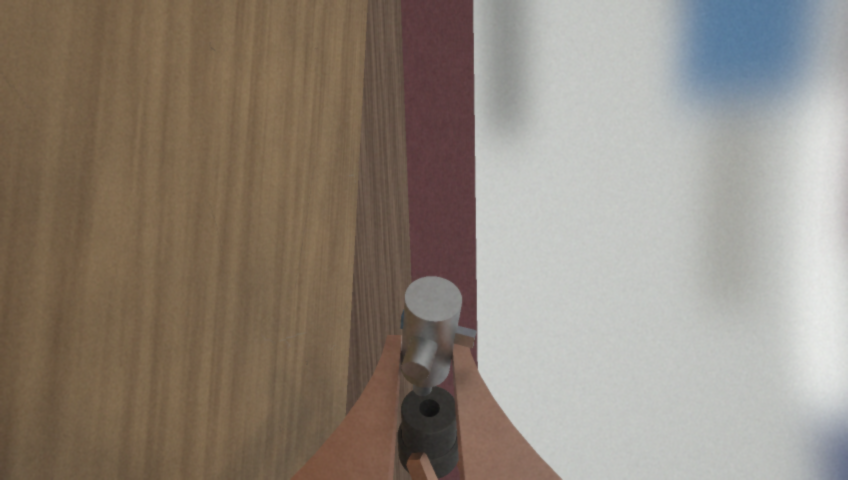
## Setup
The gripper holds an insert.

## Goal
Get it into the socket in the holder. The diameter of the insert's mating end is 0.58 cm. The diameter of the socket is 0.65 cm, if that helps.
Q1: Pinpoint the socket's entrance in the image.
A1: [429, 408]
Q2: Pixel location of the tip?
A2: [422, 387]
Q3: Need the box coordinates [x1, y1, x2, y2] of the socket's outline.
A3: [419, 399, 439, 417]
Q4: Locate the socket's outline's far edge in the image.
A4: [429, 399]
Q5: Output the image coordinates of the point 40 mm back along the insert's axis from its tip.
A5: [432, 304]
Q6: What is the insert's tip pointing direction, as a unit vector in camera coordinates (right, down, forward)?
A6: [-0.07, 0.71, 0.70]
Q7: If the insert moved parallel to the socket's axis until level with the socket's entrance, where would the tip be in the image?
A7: [422, 407]
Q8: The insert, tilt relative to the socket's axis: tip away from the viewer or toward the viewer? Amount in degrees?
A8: away, 7 degrees
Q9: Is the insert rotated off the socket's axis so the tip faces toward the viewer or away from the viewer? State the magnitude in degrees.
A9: away, 7 degrees
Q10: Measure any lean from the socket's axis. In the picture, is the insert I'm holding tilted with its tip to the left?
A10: Yes
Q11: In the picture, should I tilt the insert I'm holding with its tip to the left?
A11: No
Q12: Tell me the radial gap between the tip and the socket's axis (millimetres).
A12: 2.2 mm
